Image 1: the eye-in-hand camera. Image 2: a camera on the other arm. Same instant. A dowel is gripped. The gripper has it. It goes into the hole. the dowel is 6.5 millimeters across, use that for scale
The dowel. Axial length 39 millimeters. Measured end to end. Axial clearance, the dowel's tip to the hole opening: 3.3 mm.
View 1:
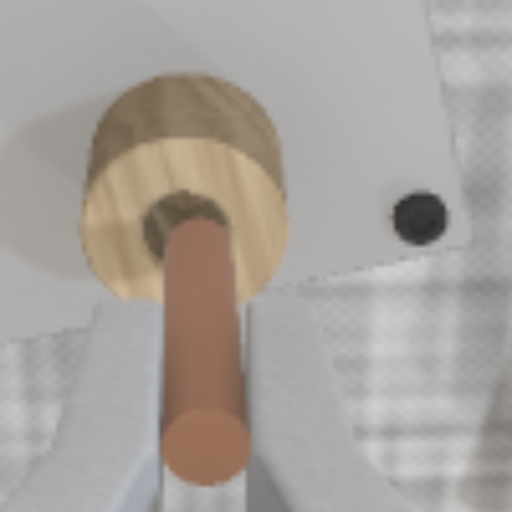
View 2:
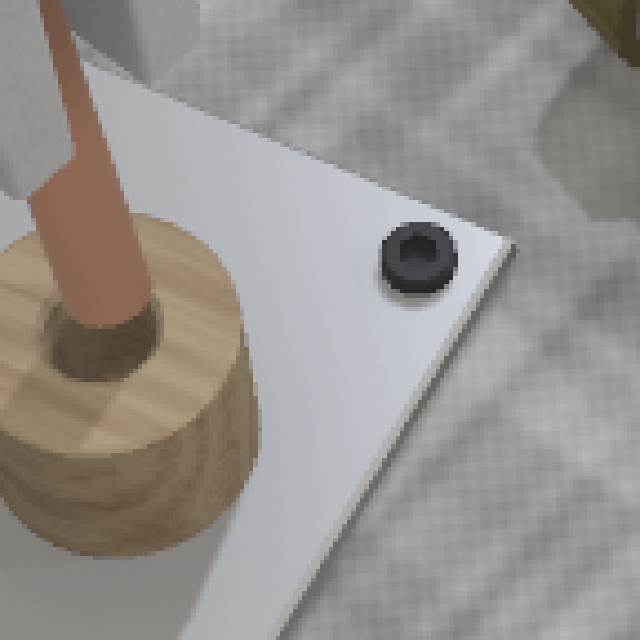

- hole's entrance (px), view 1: [184, 233]
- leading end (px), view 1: [198, 249]
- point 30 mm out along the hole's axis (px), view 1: [179, 413]
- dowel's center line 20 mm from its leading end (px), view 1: [202, 338]
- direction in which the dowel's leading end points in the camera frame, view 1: [-0.02, -0.22, 0.98]
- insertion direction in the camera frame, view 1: [0.00, -0.35, 0.94]
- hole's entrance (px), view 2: [99, 328]
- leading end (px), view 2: [107, 290]
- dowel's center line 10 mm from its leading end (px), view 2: [77, 204]
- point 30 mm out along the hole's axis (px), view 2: [42, 94]
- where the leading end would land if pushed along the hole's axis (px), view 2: [113, 314]
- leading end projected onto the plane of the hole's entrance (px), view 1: [199, 233]
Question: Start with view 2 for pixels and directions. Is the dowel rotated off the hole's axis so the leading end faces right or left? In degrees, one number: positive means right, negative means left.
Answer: +4
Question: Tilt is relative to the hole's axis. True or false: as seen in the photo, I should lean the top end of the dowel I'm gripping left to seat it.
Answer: False
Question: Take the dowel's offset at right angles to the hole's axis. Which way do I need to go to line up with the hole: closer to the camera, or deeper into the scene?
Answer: Closer to the camera.
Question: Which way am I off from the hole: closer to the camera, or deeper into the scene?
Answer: Deeper into the scene.
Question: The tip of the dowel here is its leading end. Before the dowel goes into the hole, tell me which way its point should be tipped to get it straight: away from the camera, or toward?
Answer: Away
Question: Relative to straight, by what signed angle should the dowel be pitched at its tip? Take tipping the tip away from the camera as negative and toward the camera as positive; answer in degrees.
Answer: -7°
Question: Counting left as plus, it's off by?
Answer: -1 mm
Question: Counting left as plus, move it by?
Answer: 1 mm
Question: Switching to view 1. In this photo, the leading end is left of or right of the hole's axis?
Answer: right
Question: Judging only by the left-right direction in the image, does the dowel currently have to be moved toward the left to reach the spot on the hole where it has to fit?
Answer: Yes
